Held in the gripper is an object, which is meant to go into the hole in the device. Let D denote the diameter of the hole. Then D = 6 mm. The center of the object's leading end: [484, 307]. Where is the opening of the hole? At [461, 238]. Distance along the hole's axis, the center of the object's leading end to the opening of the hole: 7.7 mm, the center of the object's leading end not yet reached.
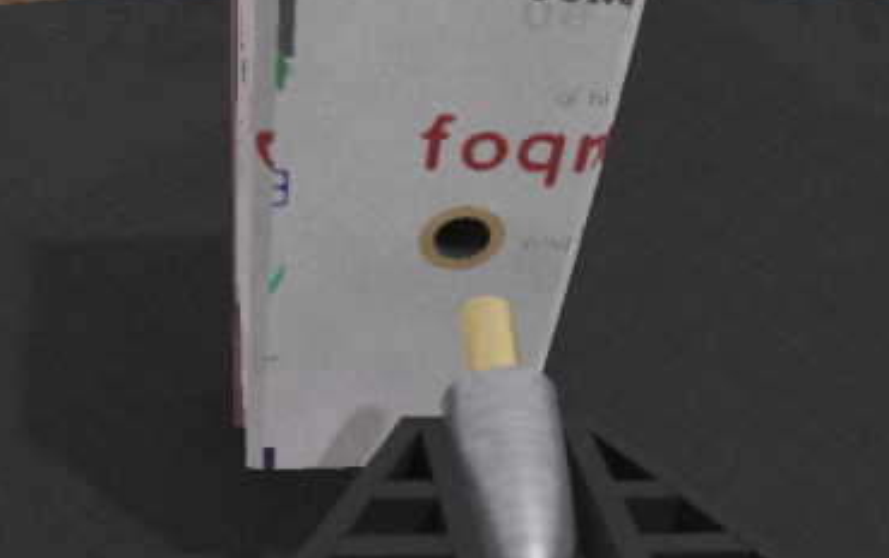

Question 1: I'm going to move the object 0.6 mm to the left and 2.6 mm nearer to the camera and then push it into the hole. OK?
Not yet. Tilt the object's tail end 4° to the right and 4° nearer to the camera, pivoting on its tip. Then make that move, and slide it straight in.
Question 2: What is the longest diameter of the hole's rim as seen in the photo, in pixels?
58 px
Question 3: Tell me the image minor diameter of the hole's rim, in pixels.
41 px
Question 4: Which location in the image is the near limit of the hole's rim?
[456, 217]
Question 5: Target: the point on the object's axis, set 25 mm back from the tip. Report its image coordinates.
[515, 531]
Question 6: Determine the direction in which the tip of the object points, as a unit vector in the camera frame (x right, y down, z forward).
[0.00, -0.87, 0.50]
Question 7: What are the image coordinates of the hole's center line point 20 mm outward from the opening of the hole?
[496, 388]
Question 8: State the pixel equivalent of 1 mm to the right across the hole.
9.7
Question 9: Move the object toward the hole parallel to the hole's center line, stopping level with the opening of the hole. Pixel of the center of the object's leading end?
[471, 254]
